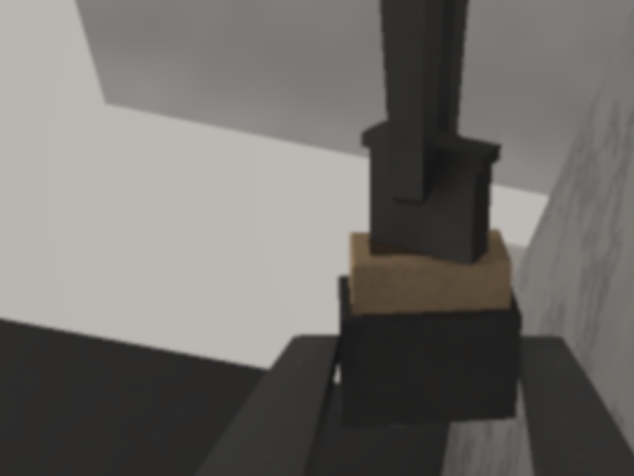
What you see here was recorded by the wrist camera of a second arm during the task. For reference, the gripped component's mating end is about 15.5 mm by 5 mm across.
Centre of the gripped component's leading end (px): [428, 246]
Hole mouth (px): [429, 245]
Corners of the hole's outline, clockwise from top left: [368, 238], [485, 235], [491, 253], [370, 256]
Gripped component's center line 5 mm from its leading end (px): [429, 211]
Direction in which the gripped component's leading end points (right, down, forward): [-0.05, 0.93, 0.37]
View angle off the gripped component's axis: 64°
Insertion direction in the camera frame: [-0.05, 0.93, 0.37]
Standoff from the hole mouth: 0.7 mm
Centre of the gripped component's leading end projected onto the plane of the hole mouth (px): [428, 251]
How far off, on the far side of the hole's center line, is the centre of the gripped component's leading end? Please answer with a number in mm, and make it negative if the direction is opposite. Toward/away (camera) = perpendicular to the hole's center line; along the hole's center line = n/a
-1.7
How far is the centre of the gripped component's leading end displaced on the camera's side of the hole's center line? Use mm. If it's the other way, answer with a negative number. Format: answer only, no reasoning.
1.7
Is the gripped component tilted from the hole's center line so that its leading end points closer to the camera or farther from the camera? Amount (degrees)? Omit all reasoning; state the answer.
0°
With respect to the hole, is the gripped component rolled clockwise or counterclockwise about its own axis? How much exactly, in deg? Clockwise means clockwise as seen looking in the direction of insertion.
Clockwise, 34°
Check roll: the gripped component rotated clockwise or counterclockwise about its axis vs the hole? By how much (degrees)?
Clockwise, 34°
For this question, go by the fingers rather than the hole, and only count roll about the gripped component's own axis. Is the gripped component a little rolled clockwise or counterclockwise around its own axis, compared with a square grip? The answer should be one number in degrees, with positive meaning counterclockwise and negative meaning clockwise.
-15
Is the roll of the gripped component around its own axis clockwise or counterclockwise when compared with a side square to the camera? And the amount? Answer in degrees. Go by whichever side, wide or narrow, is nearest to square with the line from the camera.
Clockwise, 28°
